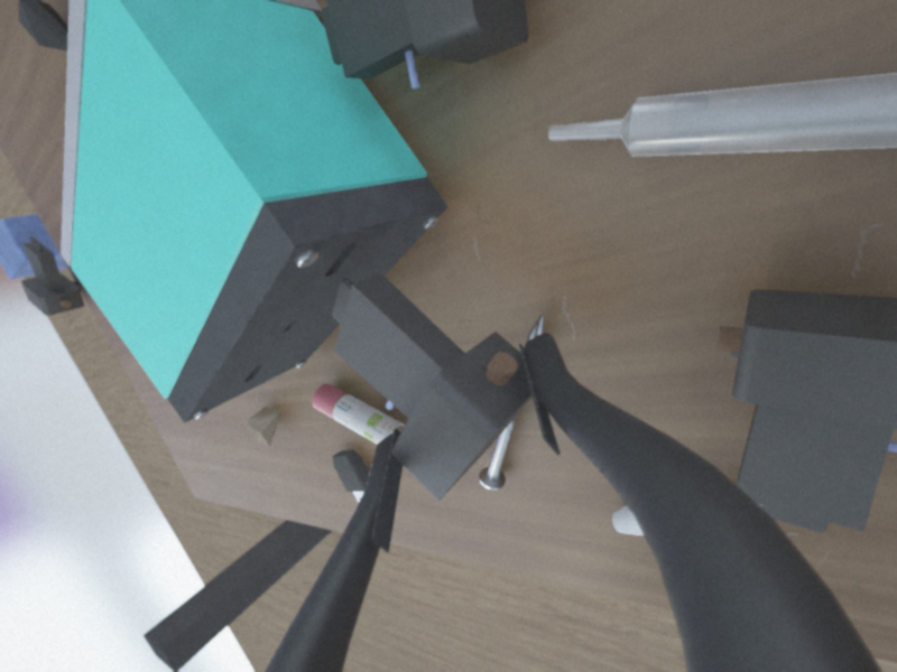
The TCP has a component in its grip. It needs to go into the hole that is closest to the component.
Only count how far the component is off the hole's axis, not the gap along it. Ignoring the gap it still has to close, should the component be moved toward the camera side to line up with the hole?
No
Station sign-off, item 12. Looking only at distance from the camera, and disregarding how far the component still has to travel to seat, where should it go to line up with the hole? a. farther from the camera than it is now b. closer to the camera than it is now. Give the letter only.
a
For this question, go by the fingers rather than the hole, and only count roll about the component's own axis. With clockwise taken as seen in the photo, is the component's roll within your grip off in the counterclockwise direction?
Yes
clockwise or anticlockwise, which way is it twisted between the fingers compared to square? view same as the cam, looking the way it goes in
anticlockwise
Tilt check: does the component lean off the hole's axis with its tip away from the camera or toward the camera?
away
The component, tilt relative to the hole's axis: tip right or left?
left
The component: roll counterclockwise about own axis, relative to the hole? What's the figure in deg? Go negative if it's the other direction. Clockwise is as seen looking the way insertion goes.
3
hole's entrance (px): (340, 260)
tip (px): (339, 297)
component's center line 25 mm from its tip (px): (403, 356)
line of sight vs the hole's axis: 73°
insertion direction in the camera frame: [-0.58, -0.82, -0.01]
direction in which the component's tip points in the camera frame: [-0.73, -0.65, 0.21]
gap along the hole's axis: 9.9 mm
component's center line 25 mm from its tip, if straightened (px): (391, 371)
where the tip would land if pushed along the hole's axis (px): (318, 268)
